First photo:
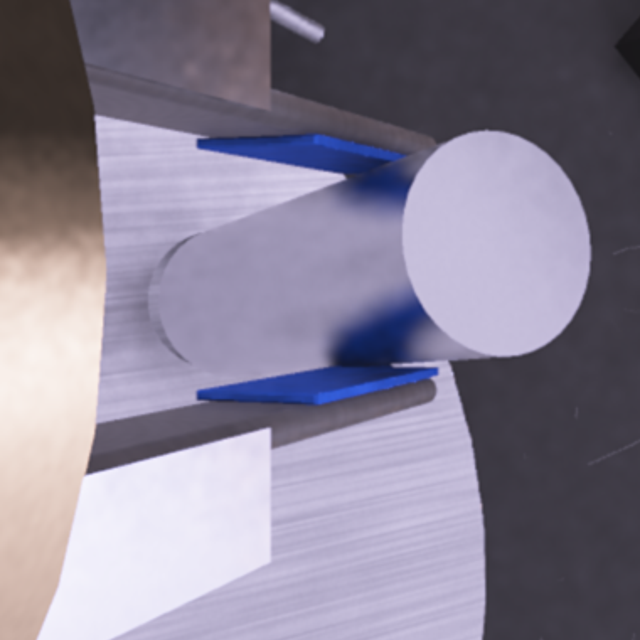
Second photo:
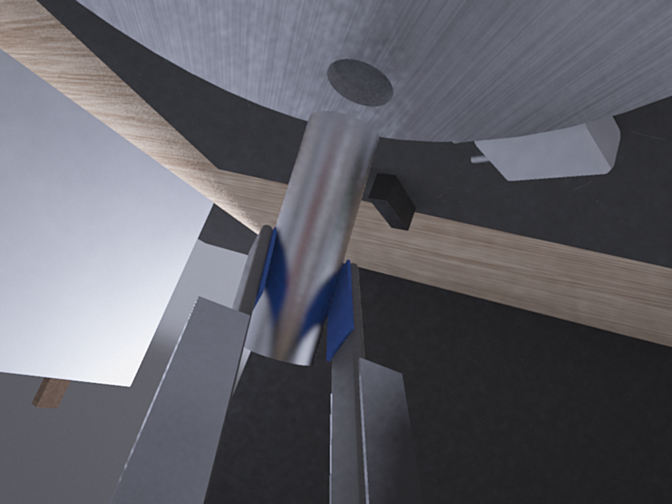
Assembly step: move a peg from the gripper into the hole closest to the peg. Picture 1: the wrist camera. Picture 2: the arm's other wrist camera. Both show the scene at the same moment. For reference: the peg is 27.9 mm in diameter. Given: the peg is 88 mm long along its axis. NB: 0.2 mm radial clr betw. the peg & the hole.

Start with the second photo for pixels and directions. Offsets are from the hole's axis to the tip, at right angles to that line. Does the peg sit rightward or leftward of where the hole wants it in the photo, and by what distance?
Rightward, 0.8 mm
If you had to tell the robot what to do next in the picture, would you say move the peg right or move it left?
I'd say move it left.
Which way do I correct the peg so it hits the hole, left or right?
left
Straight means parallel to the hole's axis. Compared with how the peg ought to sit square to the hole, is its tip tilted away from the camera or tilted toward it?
Toward it
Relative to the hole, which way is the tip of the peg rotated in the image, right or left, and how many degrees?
Left, 5 degrees
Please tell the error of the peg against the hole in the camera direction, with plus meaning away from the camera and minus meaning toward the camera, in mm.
-3.3 mm
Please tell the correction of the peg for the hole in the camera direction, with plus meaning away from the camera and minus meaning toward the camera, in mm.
+3.3 mm
